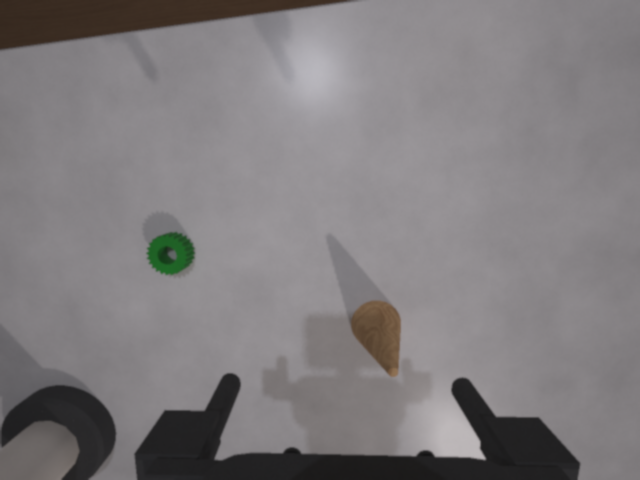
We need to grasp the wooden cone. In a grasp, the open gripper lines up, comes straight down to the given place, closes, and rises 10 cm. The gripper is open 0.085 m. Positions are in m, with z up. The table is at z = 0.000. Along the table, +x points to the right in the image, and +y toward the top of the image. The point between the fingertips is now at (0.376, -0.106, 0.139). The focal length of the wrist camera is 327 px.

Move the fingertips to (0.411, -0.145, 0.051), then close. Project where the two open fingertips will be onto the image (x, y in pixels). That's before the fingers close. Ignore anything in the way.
(326, 355) and (449, 358)

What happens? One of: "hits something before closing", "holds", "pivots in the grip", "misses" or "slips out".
holds

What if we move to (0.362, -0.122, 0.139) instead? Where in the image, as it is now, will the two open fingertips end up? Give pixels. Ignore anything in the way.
(209, 416) and (412, 420)

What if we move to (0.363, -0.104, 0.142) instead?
(207, 381) and (419, 385)

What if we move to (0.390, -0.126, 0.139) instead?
(277, 424) and (480, 428)
